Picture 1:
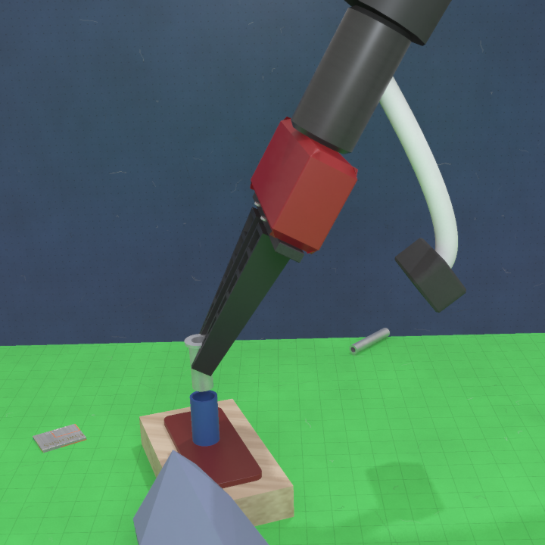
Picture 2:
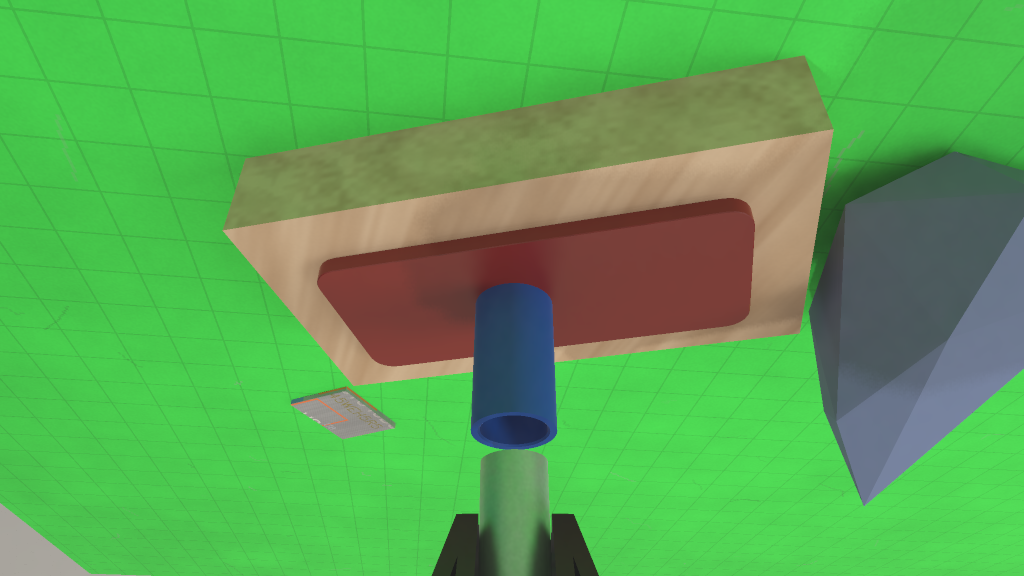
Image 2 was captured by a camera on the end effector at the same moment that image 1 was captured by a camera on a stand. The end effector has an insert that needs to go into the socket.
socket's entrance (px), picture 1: (203, 395)
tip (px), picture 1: (203, 386)
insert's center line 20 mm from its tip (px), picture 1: (200, 358)
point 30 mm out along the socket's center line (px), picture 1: (200, 353)
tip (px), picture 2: (514, 462)
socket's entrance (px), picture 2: (513, 431)
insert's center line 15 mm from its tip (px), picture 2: (514, 538)
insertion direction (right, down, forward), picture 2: [0.00, -0.81, 0.59]
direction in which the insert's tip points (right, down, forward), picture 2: [-0.01, -0.82, 0.57]
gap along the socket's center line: 6.6 mm
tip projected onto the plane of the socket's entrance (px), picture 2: (514, 431)
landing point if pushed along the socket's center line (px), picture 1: (203, 395)
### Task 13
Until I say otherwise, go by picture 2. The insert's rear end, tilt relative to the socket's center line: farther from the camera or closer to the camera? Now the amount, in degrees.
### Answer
1 deg farther
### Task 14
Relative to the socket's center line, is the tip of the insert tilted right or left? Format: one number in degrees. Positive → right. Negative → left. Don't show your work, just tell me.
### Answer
-1
